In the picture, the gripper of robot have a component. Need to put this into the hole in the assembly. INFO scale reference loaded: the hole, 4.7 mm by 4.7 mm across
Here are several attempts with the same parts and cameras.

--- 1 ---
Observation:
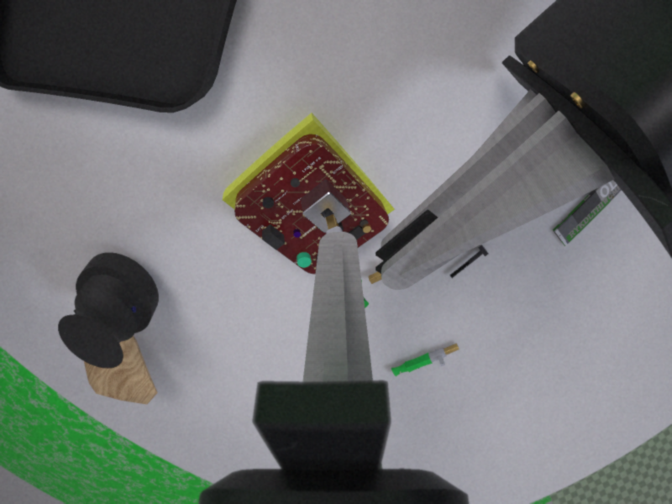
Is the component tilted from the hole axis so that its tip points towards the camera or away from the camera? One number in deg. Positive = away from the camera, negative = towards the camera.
0
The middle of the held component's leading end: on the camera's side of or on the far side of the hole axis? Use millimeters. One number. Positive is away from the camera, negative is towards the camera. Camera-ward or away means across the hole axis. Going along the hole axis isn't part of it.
3
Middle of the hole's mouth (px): (327, 213)

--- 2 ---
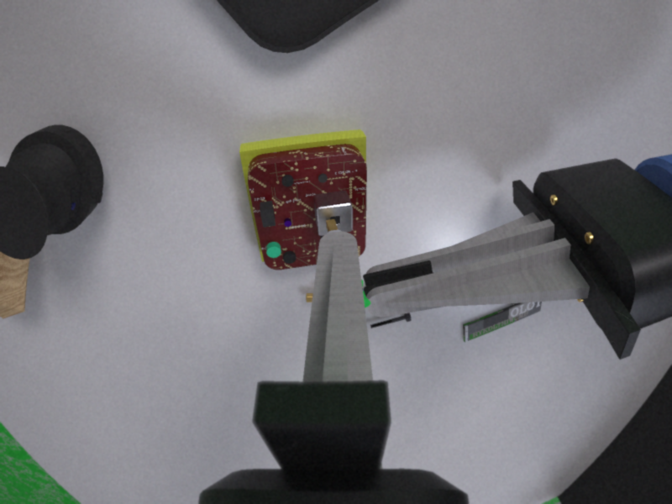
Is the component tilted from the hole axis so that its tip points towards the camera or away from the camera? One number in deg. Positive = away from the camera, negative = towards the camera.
4
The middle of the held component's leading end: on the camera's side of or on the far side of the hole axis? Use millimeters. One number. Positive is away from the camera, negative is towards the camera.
-1
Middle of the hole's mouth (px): (335, 220)

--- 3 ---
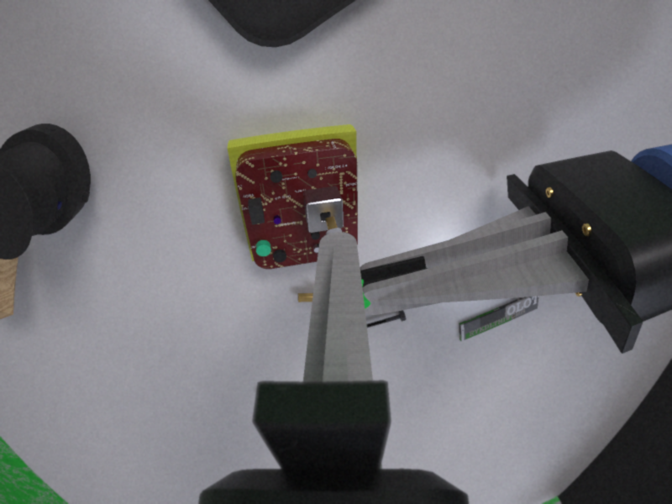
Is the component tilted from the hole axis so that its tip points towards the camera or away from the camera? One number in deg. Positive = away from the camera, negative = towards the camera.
1
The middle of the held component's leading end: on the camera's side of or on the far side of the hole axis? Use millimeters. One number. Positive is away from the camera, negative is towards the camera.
3
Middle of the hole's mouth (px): (325, 216)

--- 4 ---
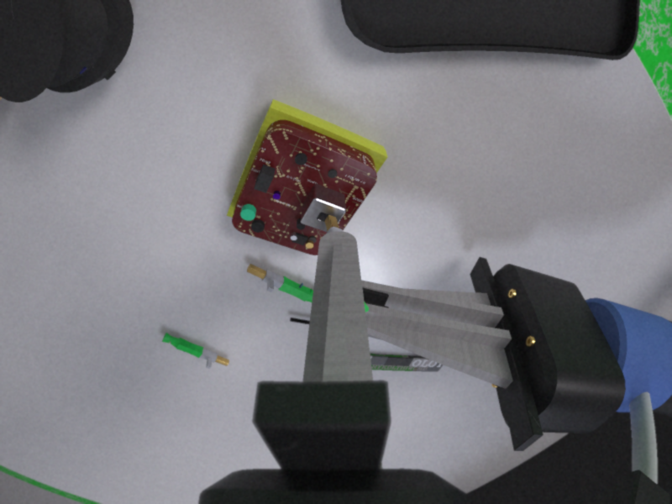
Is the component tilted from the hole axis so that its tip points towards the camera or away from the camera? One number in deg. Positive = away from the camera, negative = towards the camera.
5
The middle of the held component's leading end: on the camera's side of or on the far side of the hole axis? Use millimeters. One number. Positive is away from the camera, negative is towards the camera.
-1
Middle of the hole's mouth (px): (323, 217)

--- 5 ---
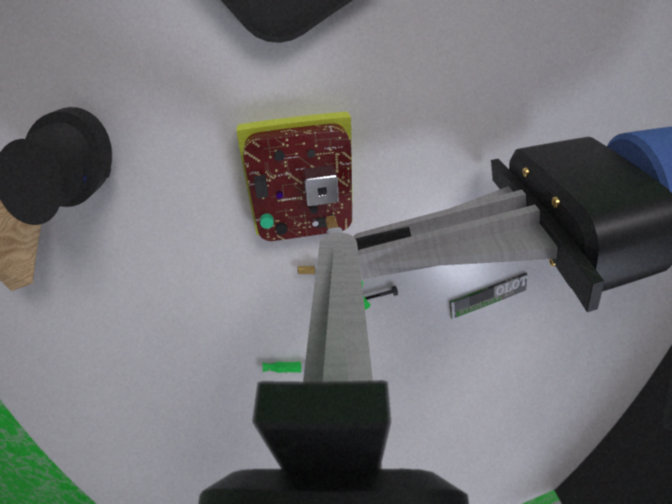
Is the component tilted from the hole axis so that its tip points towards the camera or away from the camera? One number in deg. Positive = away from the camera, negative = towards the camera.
0
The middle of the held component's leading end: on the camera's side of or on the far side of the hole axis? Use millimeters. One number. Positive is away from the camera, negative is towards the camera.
0
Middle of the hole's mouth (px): (322, 191)
